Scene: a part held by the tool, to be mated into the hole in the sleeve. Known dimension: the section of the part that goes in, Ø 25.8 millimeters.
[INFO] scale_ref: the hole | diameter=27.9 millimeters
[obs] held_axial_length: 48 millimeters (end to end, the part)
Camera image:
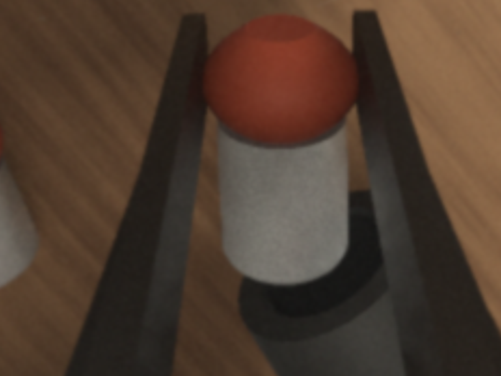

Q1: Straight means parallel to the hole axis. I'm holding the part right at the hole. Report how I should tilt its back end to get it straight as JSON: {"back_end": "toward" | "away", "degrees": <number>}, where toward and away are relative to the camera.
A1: {"back_end": "away", "degrees": 9.2}
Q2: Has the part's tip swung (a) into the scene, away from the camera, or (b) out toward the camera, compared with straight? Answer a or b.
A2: a
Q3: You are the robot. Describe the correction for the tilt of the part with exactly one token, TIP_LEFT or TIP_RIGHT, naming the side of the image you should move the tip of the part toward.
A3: TIP_RIGHT
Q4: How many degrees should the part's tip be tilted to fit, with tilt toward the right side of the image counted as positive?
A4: 25.0°
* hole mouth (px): [324, 259]
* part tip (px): [284, 243]
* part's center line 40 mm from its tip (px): [280, 65]
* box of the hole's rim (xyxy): [266, 210, 385, 313]
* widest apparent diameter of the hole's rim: 136 px
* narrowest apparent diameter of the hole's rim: 80 px
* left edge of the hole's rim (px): [268, 298]
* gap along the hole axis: 7 mm
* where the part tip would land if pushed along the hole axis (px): [301, 271]
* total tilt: 26.5 deg
